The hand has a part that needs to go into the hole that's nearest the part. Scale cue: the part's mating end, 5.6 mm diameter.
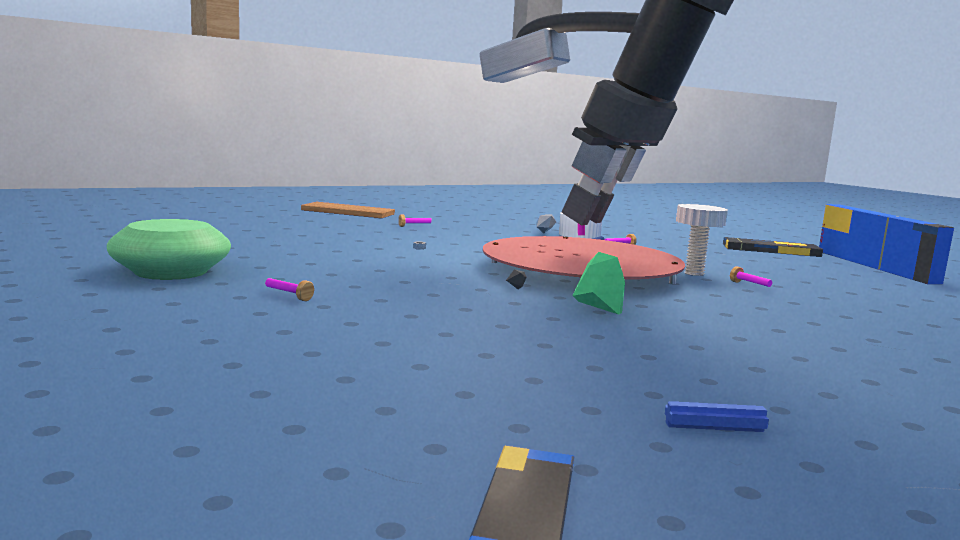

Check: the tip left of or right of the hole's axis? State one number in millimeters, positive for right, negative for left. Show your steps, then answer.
Tip at [581, 235], hole at [576, 254]
Gap along the axis ≈ 15.2 mm
Pushed straight in, it lands at [579, 254]
Its miss has a component of 3.1 px right
Scale that way ≈ 1.31 px/mm
Offset = 3.1 / 1.31 = 2.4 mm
=> 2.4
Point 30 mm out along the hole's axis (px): [580, 215]
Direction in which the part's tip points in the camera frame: [0.04, 0.99, 0.13]
